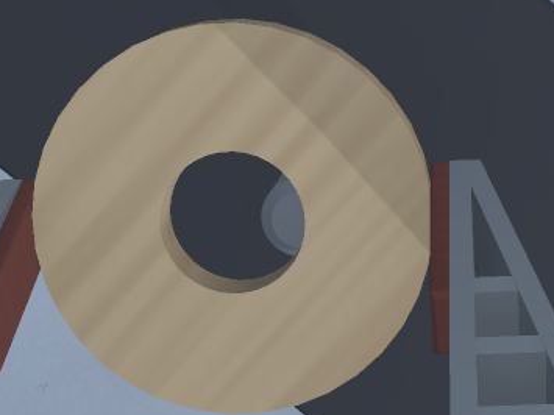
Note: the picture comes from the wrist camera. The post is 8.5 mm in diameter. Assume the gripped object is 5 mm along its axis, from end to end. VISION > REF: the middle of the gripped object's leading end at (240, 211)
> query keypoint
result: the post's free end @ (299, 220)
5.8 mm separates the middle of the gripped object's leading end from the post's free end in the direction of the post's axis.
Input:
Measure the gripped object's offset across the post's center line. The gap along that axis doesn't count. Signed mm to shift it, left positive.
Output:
-5 mm
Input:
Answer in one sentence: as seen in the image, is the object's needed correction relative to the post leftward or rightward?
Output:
Its needed correction is rightward.
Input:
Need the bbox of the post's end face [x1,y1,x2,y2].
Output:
[271, 192, 328, 247]
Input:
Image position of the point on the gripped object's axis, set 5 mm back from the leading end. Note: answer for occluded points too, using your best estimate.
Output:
(232, 222)
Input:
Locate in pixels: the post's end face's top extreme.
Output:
(299, 192)
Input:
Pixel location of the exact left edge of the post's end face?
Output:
(271, 220)
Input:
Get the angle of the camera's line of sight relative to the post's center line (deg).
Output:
14.5 degrees
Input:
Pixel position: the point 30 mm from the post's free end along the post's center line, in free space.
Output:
(257, 300)
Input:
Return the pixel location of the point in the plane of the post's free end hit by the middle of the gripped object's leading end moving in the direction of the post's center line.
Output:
(248, 200)
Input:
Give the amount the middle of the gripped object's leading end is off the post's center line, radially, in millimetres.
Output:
6 mm
